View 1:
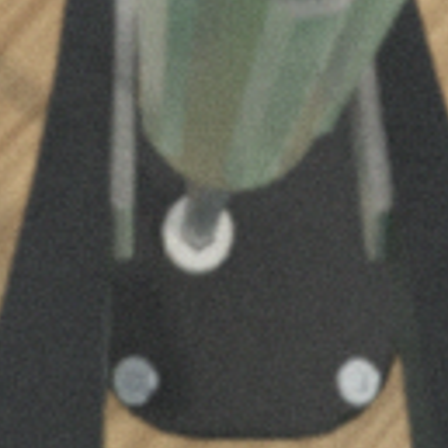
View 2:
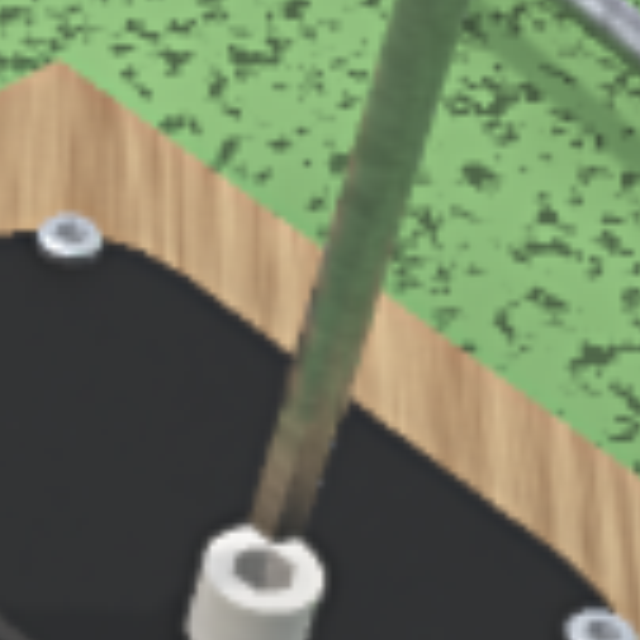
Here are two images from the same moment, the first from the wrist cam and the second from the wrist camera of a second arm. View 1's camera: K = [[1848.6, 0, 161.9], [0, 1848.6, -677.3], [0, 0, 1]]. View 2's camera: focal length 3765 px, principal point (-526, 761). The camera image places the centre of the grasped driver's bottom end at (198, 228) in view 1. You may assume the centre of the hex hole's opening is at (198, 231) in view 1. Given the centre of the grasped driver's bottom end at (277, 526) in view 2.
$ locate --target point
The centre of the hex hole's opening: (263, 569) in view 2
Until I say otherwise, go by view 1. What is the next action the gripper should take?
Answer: It's lined up and straight, so guide it straight in.
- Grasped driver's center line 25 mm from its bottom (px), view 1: (205, 200)
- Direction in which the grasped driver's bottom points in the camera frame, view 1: [-0.01, 0.52, 0.85]
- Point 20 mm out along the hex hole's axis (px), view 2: (338, 318)
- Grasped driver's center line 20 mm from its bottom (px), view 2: (353, 268)
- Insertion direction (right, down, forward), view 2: [-0.06, 0.67, 0.74]
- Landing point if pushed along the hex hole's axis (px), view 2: (264, 570)
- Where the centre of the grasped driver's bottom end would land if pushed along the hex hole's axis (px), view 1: (198, 231)
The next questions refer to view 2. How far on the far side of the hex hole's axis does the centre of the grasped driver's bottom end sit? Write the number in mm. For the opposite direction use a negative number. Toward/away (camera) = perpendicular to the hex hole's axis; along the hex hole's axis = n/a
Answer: 0.0
